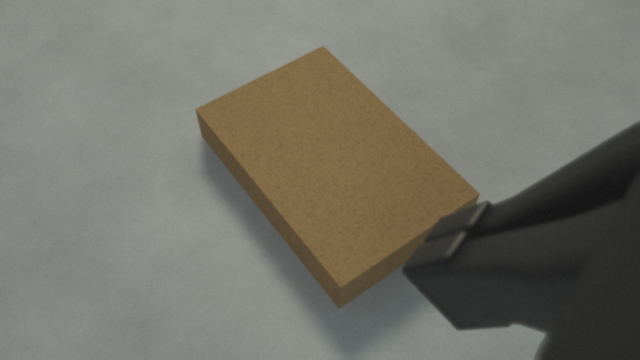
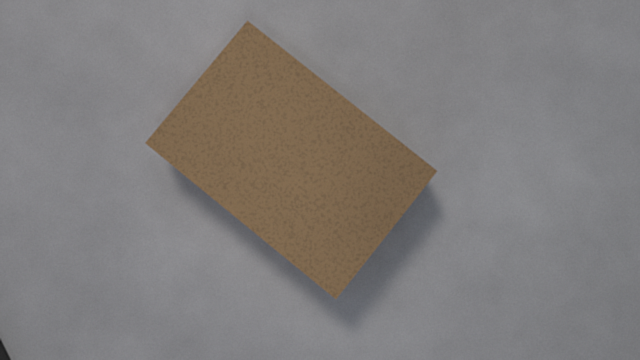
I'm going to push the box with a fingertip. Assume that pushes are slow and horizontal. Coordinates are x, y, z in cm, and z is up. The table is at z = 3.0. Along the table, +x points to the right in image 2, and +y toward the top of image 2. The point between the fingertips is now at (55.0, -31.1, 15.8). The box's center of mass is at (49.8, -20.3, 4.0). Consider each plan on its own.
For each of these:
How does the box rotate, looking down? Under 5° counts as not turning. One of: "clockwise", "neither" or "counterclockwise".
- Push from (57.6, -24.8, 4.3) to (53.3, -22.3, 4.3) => neither
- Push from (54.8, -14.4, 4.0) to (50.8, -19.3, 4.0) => neither
